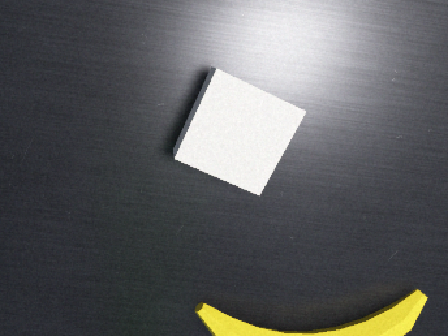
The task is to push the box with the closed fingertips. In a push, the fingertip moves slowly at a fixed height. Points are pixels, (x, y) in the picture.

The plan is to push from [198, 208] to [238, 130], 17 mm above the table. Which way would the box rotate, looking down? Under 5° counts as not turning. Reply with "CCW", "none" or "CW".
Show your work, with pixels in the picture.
In the picture, it goes mostly up.
The center of mass is at [235, 131].
The push's line passes through the center of mass.
Pushing up, through the center of mass, slides it with almost no turn.
Answer: none
